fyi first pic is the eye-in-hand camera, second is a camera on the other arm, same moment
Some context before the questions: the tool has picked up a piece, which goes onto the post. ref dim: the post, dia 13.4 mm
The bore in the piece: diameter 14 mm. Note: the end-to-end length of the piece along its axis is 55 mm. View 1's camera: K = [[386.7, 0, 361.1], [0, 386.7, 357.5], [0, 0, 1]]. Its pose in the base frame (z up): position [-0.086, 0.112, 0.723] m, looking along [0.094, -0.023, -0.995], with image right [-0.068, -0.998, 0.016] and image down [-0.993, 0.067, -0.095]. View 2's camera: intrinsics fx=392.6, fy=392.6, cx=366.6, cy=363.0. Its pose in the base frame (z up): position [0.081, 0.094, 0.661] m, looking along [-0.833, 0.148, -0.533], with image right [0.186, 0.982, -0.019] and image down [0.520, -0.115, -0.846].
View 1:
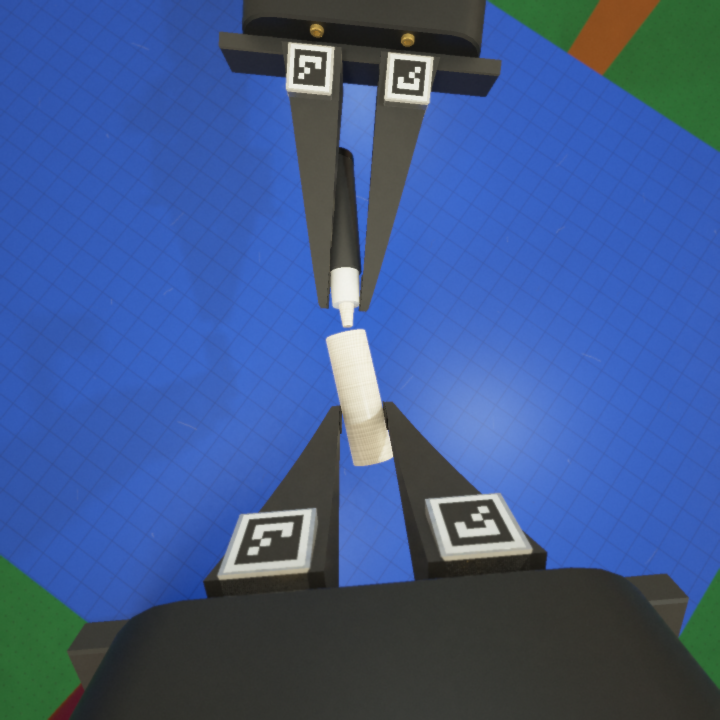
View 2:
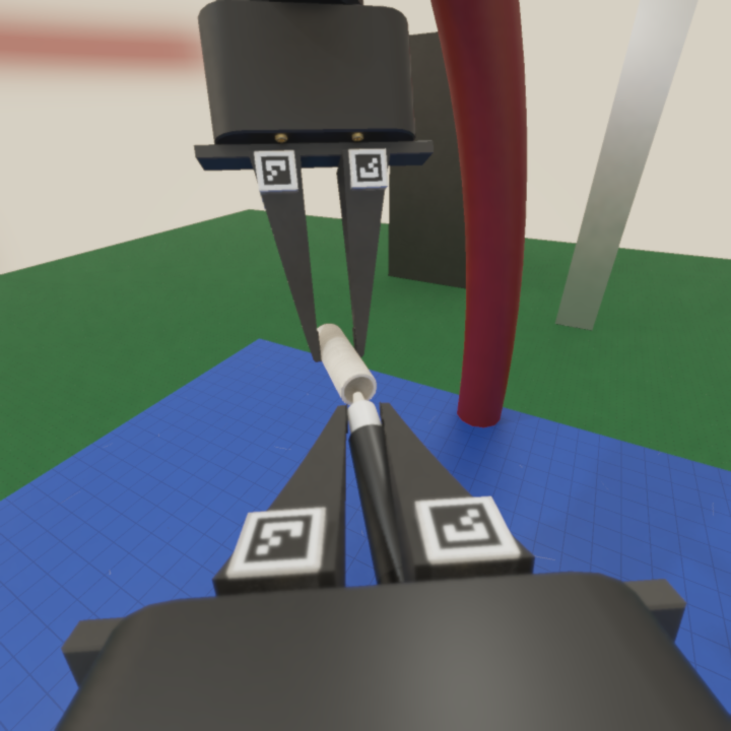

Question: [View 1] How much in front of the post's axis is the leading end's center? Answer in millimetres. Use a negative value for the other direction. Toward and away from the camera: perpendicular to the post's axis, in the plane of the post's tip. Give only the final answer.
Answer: 0.0
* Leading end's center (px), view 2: (358, 390)
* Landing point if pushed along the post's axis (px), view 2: (360, 395)
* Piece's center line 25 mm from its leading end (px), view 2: (343, 363)
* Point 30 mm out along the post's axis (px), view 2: (347, 355)
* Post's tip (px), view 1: (347, 326)
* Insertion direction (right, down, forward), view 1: [-0.07, -0.98, 0.19]
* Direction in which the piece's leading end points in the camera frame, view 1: [-0.22, -0.97, 0.07]
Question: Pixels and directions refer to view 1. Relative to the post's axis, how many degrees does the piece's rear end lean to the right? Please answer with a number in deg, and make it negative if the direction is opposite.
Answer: 9
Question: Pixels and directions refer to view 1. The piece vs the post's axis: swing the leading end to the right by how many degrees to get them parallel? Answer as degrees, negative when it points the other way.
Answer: 9
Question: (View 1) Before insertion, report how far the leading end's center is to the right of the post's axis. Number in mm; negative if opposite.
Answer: -1.2
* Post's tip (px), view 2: (357, 395)
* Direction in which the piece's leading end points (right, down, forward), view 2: [0.34, 0.48, -0.81]
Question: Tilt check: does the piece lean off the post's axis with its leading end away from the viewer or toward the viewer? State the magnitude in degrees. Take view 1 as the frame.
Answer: 7 deg toward
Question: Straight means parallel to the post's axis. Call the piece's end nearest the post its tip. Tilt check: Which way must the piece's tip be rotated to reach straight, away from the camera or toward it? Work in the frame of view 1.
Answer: The tip must be rotated 7° away from the camera.
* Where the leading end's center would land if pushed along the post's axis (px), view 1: (344, 326)
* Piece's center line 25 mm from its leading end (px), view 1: (358, 390)
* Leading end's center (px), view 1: (345, 334)
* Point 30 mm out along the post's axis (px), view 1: (352, 395)
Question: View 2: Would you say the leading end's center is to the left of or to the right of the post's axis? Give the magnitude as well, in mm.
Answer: 1.2 mm right
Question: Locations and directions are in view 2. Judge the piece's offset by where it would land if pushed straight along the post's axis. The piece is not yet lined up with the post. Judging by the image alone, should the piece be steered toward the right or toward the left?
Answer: Toward the left
